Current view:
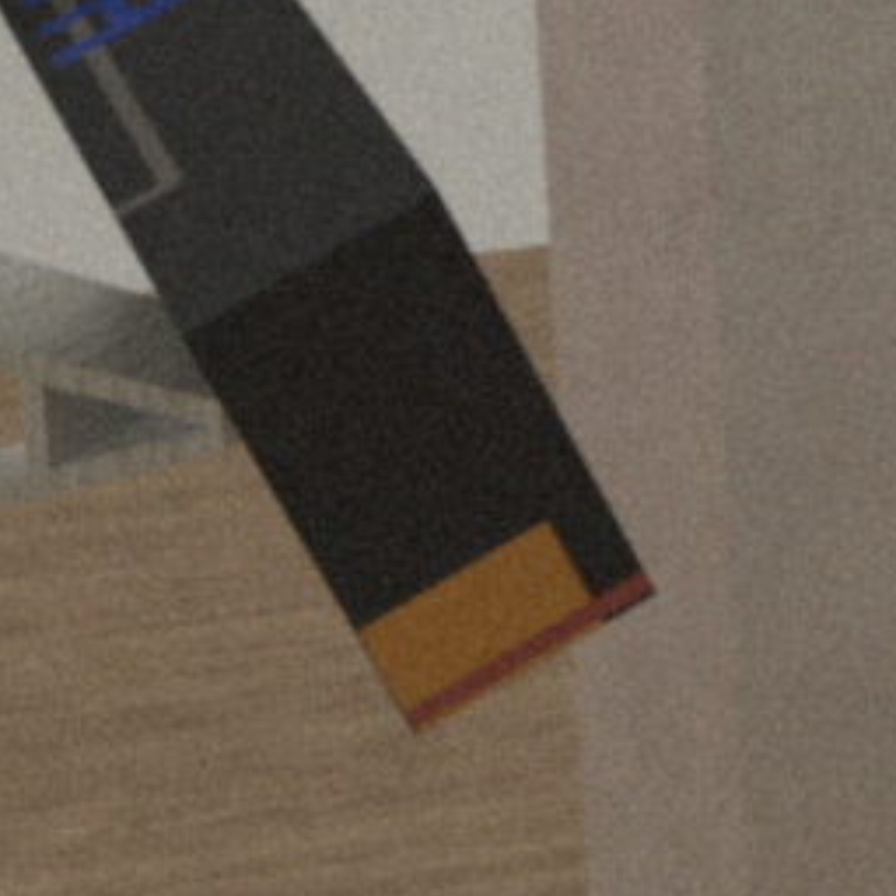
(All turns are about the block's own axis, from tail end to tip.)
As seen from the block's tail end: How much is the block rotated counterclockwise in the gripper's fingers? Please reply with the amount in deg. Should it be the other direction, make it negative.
-25.1
